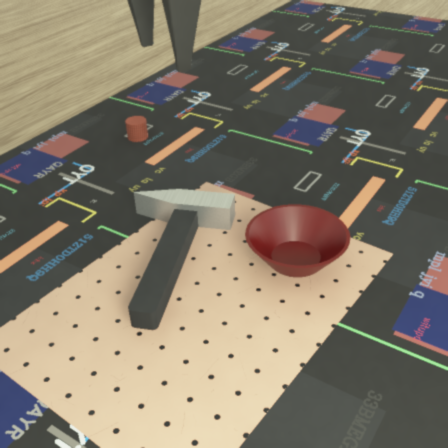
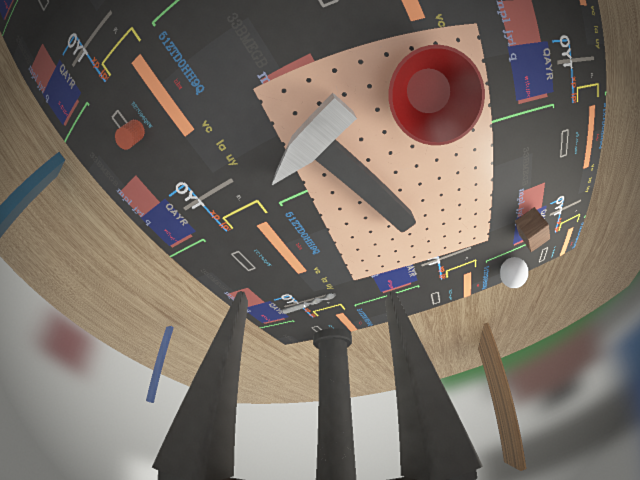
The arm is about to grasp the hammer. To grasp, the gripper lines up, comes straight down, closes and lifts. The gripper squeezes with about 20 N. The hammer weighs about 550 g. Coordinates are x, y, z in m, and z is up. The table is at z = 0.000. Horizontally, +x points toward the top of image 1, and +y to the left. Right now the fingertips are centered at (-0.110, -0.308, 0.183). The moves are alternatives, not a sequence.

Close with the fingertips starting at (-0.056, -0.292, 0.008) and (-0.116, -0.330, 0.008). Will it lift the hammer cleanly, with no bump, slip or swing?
No

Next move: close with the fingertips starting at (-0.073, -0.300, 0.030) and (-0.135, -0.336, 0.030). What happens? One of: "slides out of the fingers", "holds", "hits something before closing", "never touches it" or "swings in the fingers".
never touches it
